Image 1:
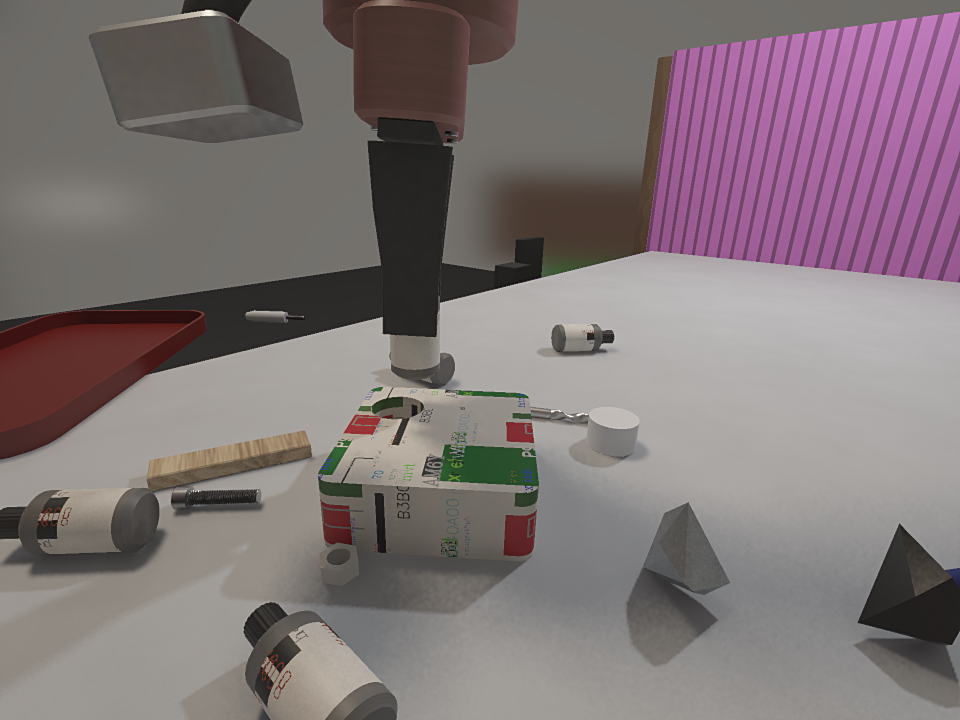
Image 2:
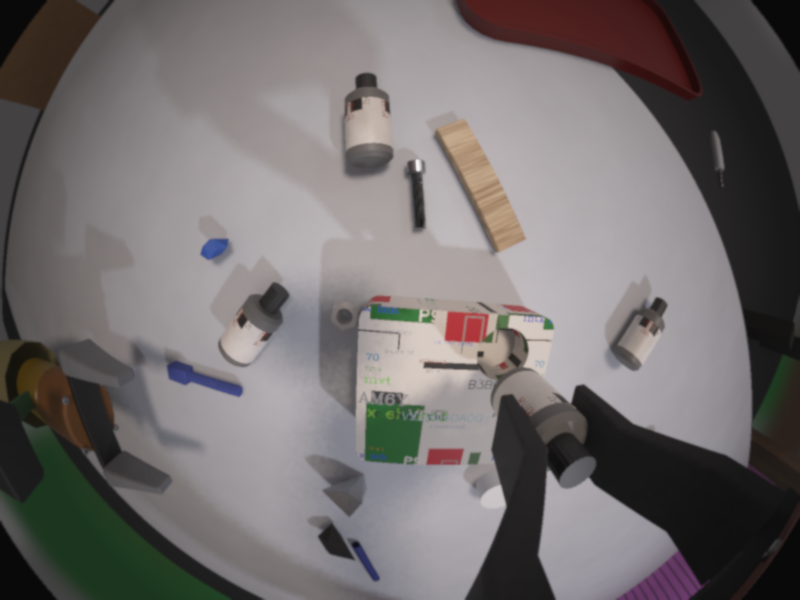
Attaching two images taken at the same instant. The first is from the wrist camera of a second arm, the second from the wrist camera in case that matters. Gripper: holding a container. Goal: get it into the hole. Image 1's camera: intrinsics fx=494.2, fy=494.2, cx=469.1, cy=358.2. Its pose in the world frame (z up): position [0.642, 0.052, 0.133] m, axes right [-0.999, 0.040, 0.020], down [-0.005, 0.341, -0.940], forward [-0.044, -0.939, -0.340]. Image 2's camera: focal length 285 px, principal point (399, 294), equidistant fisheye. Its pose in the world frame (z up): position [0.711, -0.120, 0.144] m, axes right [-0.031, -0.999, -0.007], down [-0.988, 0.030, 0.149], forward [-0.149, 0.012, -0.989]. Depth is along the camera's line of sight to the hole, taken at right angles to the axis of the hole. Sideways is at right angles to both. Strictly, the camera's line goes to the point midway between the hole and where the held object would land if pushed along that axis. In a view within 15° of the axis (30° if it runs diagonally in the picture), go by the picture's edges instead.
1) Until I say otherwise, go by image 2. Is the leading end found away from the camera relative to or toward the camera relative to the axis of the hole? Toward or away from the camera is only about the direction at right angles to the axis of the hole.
Away
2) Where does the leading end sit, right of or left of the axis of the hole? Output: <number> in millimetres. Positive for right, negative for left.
-6.1
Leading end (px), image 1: (415, 372)
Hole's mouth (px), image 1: (397, 407)
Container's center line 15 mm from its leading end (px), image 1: (415, 341)
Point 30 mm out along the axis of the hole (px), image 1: (395, 348)
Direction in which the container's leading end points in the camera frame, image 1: [-0.02, 0.94, 0.34]
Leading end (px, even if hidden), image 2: (515, 391)
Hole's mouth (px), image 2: (503, 354)
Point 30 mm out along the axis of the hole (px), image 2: (531, 383)
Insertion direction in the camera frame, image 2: [0.01, -0.15, 0.99]
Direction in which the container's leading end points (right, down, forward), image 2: [0.01, -0.15, 0.99]
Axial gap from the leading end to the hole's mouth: 18.3 mm
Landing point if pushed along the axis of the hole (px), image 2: (501, 373)
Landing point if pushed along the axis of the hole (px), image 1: (416, 407)
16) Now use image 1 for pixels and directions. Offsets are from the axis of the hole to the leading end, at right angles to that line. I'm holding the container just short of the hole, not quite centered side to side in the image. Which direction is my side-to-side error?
Rightward.
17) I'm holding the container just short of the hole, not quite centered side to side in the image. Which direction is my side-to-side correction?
Leftward.
